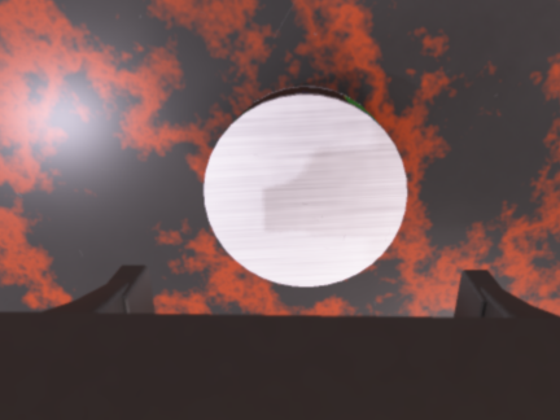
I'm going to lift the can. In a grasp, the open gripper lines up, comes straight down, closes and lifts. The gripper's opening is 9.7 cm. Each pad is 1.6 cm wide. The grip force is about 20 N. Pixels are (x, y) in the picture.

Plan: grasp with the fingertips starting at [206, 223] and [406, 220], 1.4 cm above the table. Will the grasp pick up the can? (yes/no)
yes
